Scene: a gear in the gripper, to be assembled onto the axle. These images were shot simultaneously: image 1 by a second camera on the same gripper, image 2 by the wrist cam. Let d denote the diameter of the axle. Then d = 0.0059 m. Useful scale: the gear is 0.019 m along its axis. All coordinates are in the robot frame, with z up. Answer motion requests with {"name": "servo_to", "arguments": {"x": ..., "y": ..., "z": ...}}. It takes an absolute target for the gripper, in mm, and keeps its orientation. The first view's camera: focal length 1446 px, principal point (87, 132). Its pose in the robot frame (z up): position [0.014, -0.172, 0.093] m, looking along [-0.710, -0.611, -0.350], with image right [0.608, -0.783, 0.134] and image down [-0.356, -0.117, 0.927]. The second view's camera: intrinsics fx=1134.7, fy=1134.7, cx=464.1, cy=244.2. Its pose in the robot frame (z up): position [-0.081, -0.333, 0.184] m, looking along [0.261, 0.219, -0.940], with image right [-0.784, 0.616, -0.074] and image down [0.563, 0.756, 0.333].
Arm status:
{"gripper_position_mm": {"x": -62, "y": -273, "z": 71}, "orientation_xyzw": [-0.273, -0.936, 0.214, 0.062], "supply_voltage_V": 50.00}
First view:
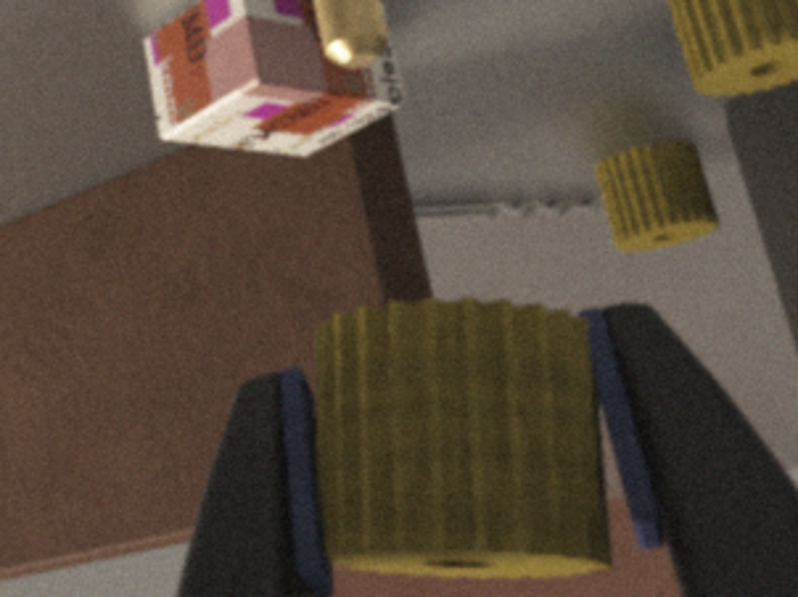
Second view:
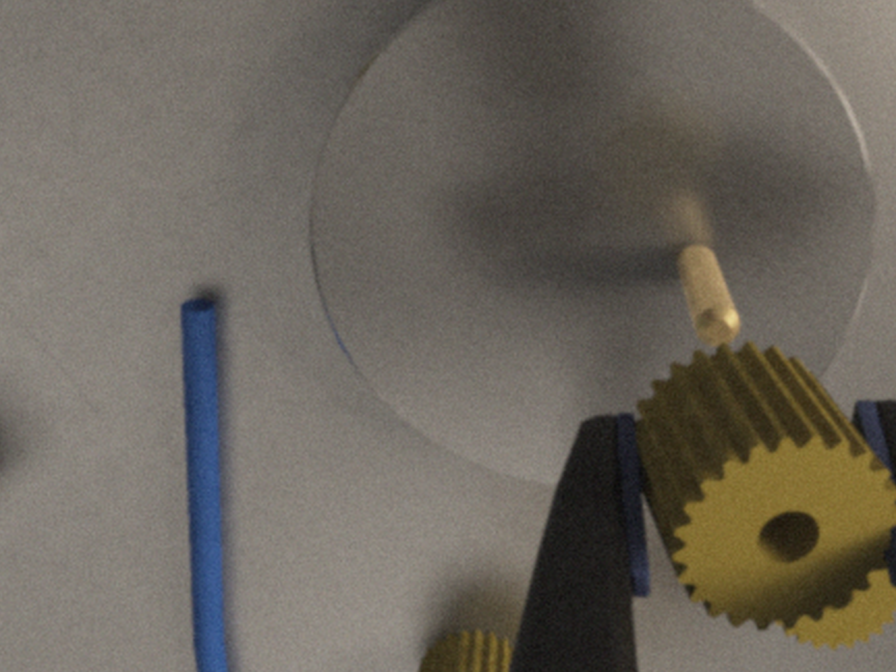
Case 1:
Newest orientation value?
[-0.273, -0.936, 0.214, 0.062]
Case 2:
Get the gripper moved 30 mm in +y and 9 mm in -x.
{"name": "servo_to", "arguments": {"x": -71, "y": -243, "z": 71}}
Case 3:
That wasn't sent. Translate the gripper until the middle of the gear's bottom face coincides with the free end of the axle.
{"name": "servo_to", "arguments": {"x": -65, "y": -272, "z": 45}}
